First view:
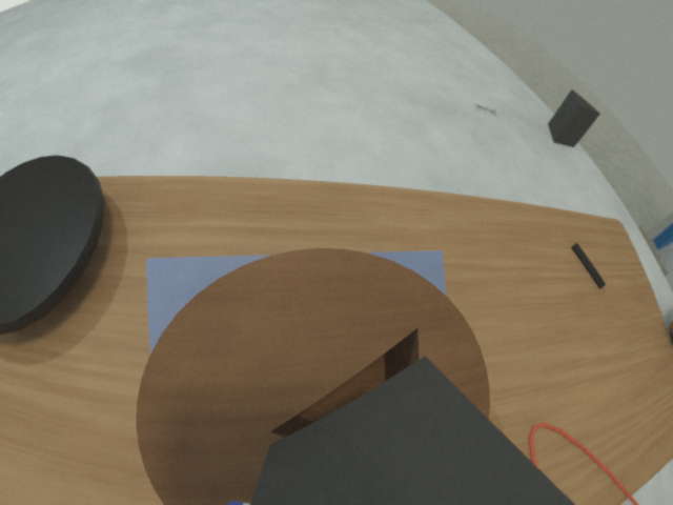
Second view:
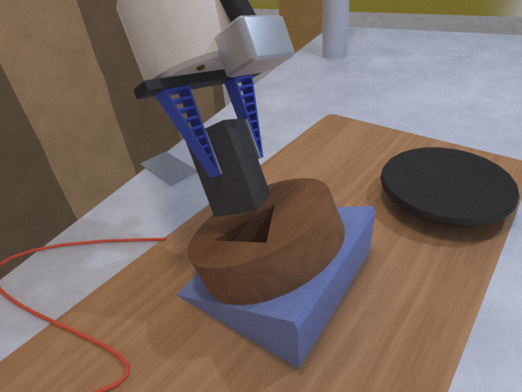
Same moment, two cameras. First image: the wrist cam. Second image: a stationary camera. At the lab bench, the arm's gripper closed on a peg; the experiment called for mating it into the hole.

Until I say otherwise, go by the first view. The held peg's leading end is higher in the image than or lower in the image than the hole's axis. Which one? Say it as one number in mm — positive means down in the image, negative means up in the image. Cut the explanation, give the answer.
0.5
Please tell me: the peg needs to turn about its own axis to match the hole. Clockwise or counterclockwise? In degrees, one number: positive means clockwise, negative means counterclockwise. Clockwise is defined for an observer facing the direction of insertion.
0
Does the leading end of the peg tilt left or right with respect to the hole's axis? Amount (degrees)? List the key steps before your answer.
Leading end at [372, 440]
20 mm back along its center line: [384, 490]
If it were straight, that would be at [407, 478]
The difference has a component of 21.9 px left
At about 5.0 px/mm, that's 21.9 / 5.0 = 4.4 mm
Its rear end leans asin(4.4 / 20) = 13° that way, so its leading end points right
=> Right, 13 deg
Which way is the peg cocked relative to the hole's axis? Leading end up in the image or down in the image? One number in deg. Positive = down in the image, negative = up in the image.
-6
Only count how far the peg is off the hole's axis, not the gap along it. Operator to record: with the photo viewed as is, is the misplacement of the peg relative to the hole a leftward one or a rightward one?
Leftward
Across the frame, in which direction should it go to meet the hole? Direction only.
right
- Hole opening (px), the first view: [374, 418]
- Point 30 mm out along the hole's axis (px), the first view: [424, 464]
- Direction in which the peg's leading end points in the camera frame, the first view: [-0.02, 0.02, 1.00]
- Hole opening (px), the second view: [251, 228]
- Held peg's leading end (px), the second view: [247, 207]
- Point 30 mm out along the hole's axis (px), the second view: [231, 189]
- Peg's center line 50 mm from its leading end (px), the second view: [220, 134]
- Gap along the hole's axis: 13.1 mm
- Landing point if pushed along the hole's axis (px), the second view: [255, 223]
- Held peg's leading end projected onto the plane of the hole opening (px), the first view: [356, 422]
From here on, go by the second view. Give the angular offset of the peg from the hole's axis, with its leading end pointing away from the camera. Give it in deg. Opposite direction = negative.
-13
